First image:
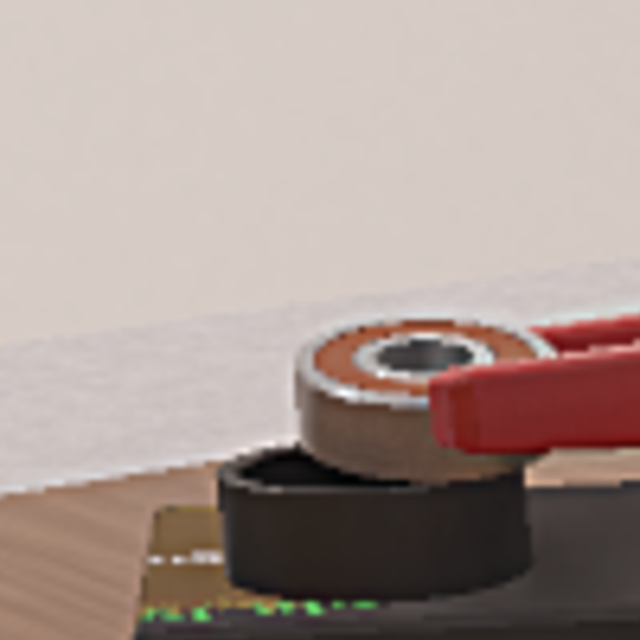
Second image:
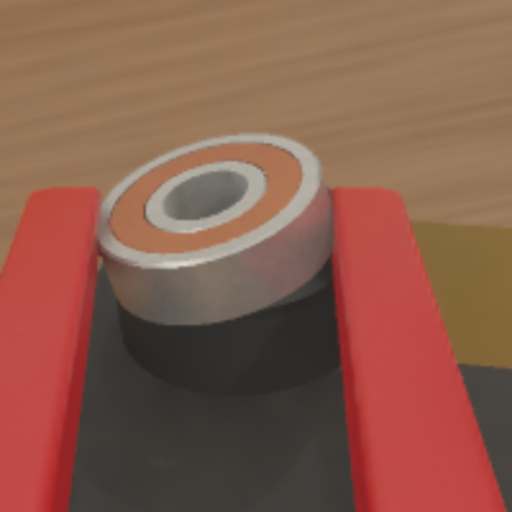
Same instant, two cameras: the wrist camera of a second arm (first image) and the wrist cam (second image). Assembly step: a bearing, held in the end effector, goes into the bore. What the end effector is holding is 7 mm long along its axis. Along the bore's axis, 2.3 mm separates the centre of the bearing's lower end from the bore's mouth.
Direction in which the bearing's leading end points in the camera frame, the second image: [0.27, 0.83, 0.49]
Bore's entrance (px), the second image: (240, 242)

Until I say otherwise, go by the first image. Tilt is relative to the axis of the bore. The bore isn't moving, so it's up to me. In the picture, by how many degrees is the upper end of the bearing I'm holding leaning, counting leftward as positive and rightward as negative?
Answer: -2°

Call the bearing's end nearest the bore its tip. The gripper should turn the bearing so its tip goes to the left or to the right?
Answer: So the tip goes to the right.
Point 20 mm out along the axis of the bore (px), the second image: (224, 60)
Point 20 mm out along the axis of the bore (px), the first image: (344, 226)
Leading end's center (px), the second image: (224, 253)
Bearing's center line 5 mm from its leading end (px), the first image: (425, 375)

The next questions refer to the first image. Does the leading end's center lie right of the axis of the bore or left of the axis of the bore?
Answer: Right

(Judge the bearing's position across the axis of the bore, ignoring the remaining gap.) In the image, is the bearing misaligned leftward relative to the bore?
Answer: No

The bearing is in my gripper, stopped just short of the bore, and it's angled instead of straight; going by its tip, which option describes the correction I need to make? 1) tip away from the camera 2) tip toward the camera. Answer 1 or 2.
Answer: 2

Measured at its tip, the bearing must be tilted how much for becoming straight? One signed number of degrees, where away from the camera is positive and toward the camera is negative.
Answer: -11°
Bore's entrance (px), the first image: (367, 462)
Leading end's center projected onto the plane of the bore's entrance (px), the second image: (226, 273)
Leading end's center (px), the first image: (428, 432)
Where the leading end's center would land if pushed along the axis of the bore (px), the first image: (431, 459)
